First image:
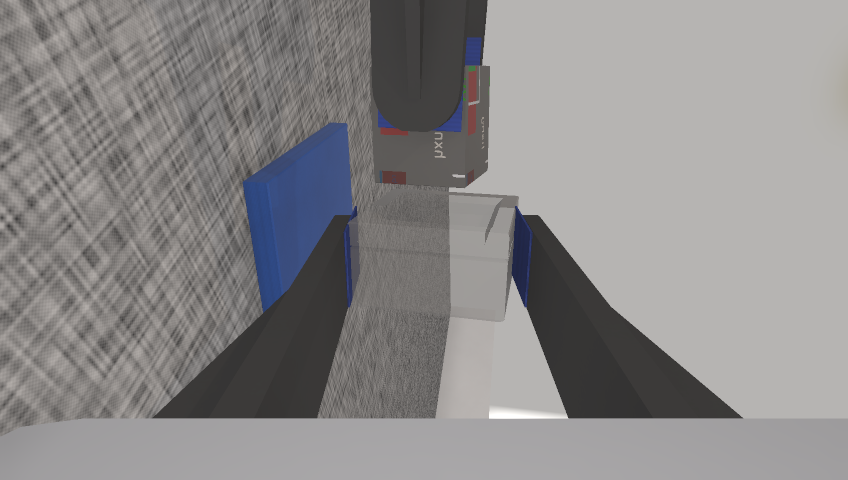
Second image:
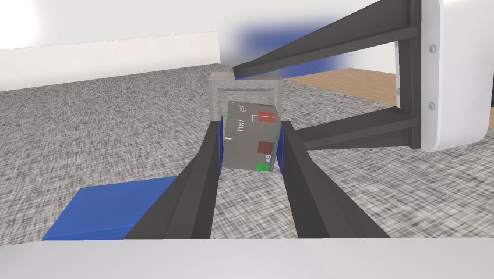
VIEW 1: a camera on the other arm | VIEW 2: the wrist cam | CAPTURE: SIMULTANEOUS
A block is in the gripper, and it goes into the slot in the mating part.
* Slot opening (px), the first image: [441, 207]
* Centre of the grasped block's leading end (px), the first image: [433, 176]
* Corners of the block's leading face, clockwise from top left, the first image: [374, 182], [408, 166], [487, 170], [464, 188]
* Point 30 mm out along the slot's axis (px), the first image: [443, 106]
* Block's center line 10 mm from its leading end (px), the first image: [433, 142]
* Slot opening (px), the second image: [245, 115]
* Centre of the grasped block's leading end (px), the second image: [249, 124]
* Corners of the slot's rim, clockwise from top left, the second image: [220, 91], [271, 91], [269, 138], [221, 138]
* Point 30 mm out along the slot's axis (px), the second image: [246, 133]
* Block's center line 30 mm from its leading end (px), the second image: [250, 146]
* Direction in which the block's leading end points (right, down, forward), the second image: [-0.02, -0.40, 0.91]
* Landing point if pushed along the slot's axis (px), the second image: [248, 118]
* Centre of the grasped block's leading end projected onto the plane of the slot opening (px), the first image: [433, 208]
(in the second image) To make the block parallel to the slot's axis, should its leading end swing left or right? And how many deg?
0°
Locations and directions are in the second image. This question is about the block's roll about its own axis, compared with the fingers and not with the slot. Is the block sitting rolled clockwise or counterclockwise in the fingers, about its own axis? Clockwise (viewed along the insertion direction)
Clockwise
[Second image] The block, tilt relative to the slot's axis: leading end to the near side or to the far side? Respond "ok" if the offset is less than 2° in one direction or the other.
ok
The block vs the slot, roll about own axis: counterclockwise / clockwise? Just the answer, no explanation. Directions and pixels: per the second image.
Clockwise
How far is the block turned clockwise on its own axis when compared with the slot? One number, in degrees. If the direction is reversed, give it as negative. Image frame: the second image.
7
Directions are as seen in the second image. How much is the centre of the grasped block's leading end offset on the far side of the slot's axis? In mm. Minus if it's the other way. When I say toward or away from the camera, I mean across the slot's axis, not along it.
2
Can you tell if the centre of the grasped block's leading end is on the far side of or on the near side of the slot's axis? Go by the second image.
Far side
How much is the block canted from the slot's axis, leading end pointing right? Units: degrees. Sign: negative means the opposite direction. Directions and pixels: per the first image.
1
